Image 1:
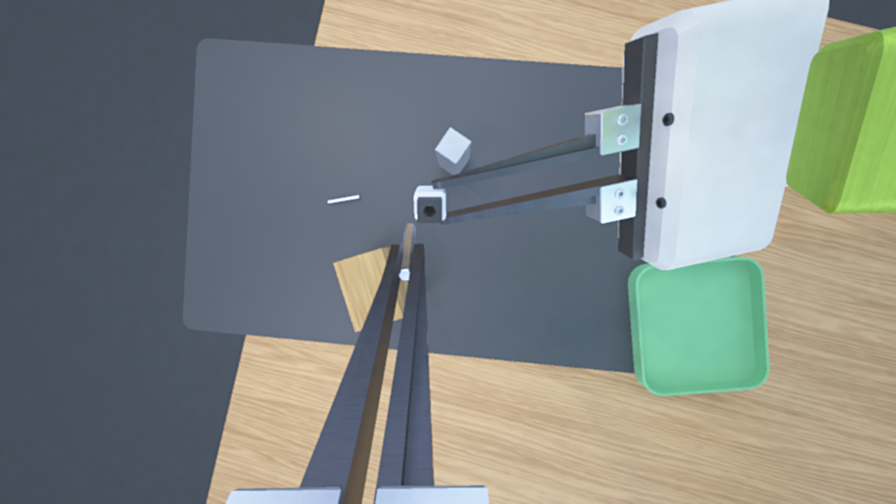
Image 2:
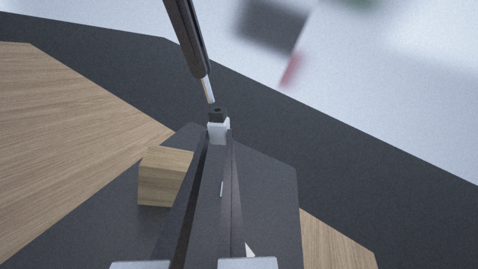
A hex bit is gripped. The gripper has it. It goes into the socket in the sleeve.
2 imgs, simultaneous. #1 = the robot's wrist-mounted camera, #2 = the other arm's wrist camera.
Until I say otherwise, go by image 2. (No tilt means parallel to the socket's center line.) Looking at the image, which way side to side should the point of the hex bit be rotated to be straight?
Left

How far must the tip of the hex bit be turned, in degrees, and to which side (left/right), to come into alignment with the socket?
9 degrees, left

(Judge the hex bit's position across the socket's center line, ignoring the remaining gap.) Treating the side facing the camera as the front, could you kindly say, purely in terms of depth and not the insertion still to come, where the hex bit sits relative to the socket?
Behind it

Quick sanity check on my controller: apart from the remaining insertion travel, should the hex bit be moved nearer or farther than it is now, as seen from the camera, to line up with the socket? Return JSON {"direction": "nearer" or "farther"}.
{"direction": "nearer"}

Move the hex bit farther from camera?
No

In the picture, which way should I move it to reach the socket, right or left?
right

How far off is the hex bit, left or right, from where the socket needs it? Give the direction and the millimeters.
3.3 mm left
